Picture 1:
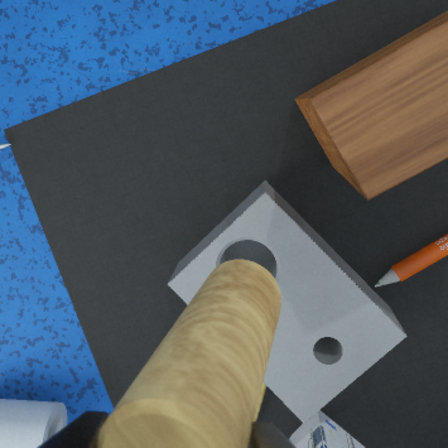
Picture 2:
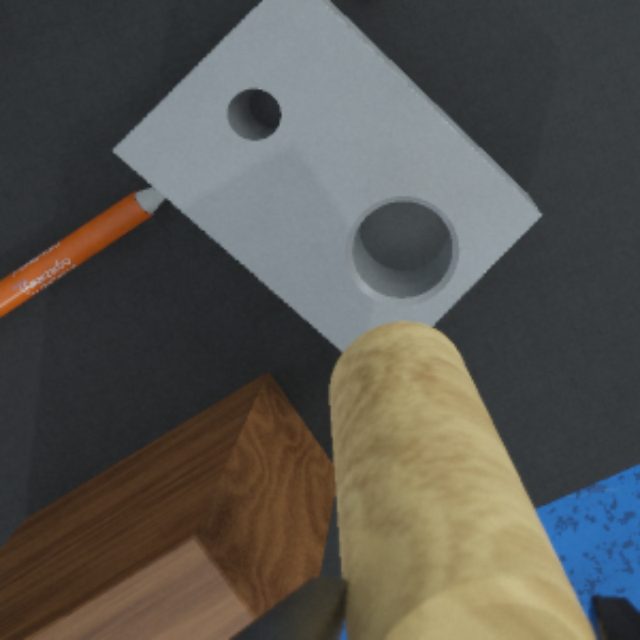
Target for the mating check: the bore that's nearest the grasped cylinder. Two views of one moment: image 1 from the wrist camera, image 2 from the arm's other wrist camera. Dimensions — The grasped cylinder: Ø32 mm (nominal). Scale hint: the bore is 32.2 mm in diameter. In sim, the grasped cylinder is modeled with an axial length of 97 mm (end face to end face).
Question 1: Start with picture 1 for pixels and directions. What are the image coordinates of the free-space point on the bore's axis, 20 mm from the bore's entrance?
[246, 283]
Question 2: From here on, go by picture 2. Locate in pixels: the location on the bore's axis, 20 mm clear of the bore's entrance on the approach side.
[401, 269]
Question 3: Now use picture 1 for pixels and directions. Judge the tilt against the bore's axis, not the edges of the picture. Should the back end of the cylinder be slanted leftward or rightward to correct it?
It should be slanted rightward.
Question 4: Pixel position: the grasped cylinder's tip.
[242, 296]
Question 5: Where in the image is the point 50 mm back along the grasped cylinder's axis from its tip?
[213, 360]
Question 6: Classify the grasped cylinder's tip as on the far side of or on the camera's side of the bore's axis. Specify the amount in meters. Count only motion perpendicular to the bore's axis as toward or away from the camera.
camera's side, 0.0138 m
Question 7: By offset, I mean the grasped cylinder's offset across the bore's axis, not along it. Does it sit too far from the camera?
No.
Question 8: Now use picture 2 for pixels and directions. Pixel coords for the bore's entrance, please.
[402, 251]
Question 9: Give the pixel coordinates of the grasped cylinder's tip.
[397, 383]
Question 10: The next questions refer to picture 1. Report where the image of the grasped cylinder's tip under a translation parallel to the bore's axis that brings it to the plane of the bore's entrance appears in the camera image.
[248, 244]
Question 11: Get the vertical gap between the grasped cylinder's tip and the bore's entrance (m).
0.0691 m
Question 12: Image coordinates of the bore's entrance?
[248, 269]
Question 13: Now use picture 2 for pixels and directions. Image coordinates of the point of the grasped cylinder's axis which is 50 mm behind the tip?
[428, 498]
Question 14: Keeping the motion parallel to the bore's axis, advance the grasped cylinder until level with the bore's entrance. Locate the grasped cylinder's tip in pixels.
[403, 293]
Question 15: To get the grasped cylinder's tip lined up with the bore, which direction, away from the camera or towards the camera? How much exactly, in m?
towards, 0.0138 m
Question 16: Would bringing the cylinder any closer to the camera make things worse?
No
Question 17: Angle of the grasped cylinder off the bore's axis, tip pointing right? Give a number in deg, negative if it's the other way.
-8
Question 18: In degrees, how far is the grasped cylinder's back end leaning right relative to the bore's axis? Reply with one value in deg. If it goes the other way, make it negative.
8
